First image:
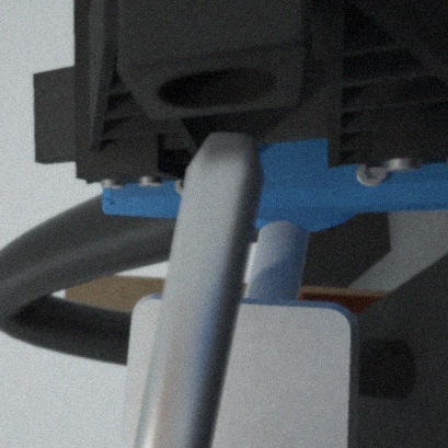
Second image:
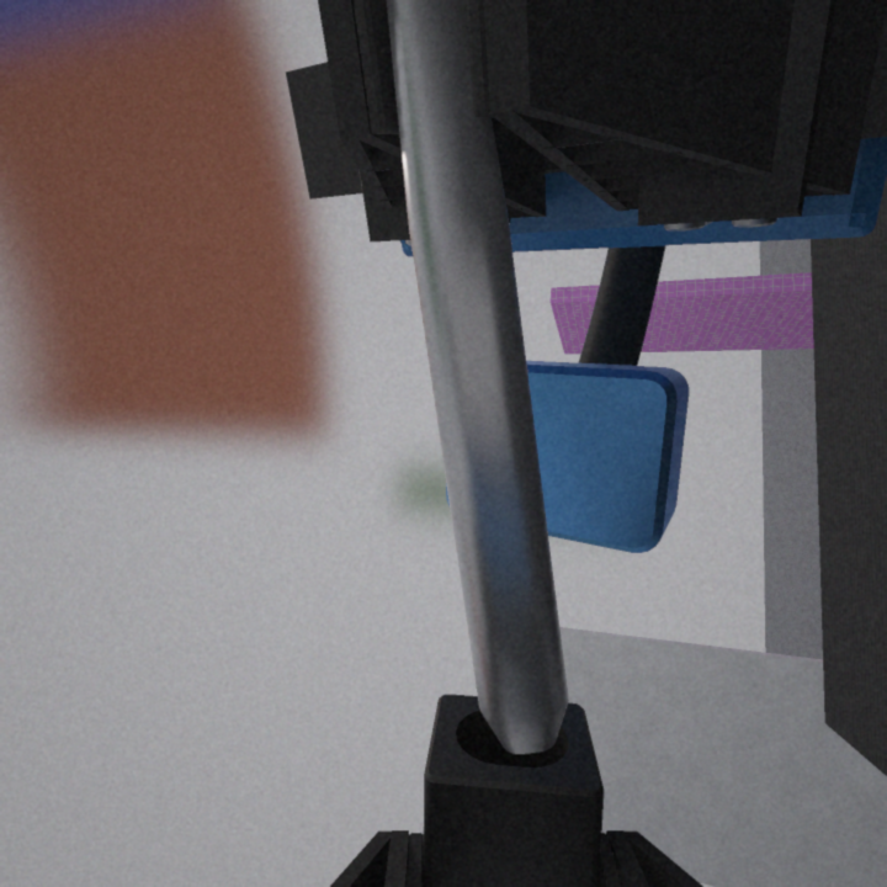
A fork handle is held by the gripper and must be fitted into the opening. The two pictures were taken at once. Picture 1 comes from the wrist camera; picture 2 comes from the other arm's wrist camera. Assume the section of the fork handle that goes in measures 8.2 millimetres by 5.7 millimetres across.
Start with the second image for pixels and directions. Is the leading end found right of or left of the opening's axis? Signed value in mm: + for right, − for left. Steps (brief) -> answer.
Leading end at [529, 740], opening at [511, 735]
Gap along the axis ≈ 3.3 mm
Pushed straight in, it lands at [527, 773]
Its miss has a component of 17.5 px right
Scale that way ≈ 10.37 px/mm
Offset = 17.5 / 10.37 = 1.7 mm
=> 1.7

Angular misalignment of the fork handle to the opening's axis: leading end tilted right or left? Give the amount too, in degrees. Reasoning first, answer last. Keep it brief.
Leading end at [529, 740]
50 mm back along its center line: [452, 178]
If it were straight, that would be at [550, 169]
The difference has a component of 97.6 px left
At about 12.35 px/mm, that's 97.6 / 12.35 = 7.9 mm
Its rear end leans asin(7.9 / 50) = 9° that way, so its leading end points right
=> Right, 9°

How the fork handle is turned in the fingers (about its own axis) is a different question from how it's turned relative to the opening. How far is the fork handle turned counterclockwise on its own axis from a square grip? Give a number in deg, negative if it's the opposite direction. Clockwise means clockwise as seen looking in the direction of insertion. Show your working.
Across its leading end, its midline runs from [502, 743] to [555, 737]
Square in the fingers, that would run from [504, 735] to [554, 745]
So it's rolled about 27° counterclockwise
=> 27

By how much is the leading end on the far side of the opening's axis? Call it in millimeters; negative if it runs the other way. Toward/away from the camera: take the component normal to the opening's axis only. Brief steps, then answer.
The second image: leading end at [529, 740], opening at [511, 735]
The first image: leading end at [232, 137], opening at [214, 89]
Let g be the gap along the axis, d the offset away from the second image's camera, and s the offset to the right in the second image
s ≈ 1.7 mm
In the second image it looks -0.2 mm out along the axis: 0.82 g + 0.57 d - 0.01 s = -0.2
In the first image it looks 5.0 mm out along the axis: 0.92 g - 0.39 d - 0.02 s = 5.0
Solving: g = 3.3 mm, d = -5.1 mm
=> -5.1
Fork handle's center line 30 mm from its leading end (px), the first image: [179, 408]
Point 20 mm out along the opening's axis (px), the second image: [517, 547]
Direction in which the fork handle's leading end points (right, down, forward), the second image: [0.14, 0.98, 0.12]
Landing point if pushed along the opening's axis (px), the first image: [232, 107]
